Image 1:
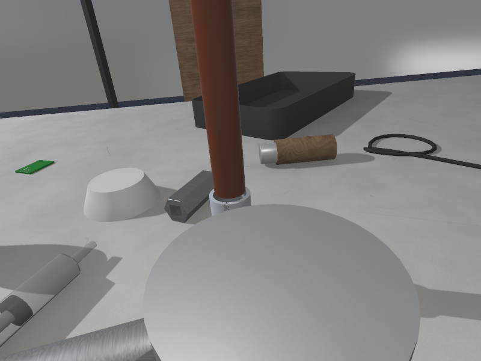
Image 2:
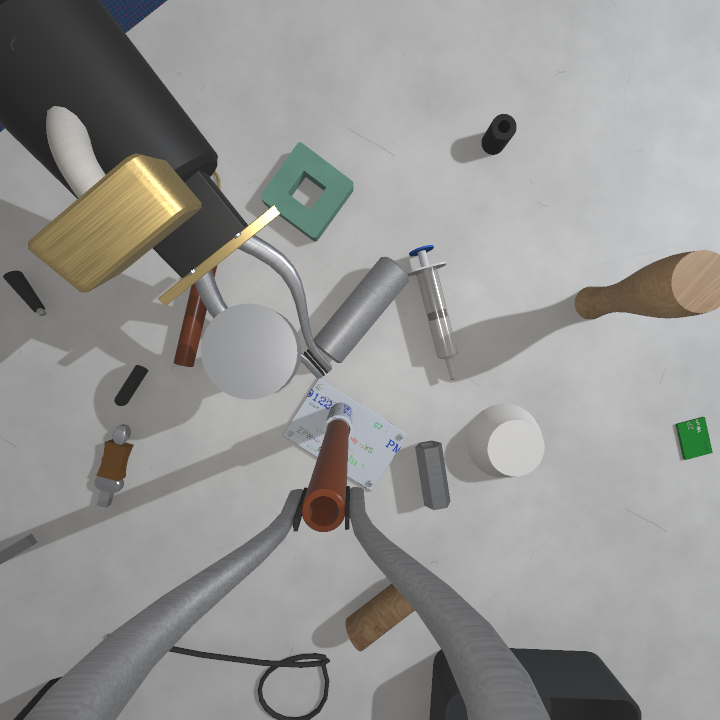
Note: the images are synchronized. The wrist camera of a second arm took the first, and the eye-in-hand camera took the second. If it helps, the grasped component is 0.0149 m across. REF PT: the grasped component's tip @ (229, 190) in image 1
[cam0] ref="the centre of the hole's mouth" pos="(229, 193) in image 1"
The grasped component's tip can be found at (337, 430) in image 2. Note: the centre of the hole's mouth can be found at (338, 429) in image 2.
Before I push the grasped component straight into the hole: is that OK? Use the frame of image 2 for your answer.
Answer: Yes. It's lined up and straight, so guide it straight in.
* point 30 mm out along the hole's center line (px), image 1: (223, 133)
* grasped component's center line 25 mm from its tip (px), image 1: (224, 140)
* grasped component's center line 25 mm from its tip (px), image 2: (336, 440)
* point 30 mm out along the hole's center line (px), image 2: (336, 442)
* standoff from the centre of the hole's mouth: 2 mm
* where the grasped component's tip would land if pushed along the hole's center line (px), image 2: (338, 429)
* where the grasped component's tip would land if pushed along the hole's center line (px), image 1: (230, 193)
